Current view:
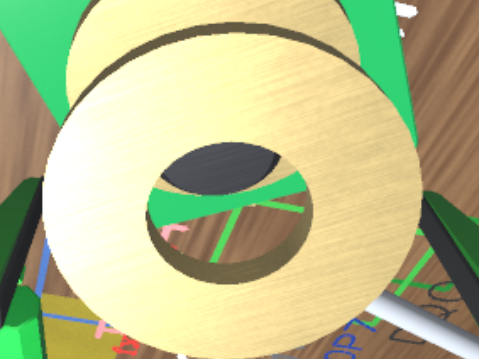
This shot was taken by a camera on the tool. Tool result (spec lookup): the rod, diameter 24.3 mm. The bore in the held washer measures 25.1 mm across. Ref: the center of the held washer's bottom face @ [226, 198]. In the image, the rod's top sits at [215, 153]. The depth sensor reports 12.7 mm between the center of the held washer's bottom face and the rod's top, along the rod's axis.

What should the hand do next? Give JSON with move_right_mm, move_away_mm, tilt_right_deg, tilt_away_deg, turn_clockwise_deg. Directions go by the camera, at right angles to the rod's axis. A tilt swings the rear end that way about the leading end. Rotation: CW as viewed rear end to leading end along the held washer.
{"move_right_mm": -1.2, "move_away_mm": 1.7, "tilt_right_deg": -1, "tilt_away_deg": 15, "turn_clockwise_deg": 0}
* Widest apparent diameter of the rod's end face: 117 px
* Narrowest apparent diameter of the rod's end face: 88 px
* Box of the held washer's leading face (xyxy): [48, 21, 409, 335]
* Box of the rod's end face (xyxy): [157, 107, 273, 195]
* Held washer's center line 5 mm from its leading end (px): [228, 214]
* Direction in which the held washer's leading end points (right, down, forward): [0.04, -0.46, 0.89]
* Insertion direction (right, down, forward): [0.03, -0.67, 0.74]
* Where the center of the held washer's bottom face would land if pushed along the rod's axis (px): [221, 146]
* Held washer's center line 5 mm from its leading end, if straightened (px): [228, 221]
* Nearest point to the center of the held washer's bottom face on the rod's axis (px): [219, 206]
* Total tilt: 15 degrees
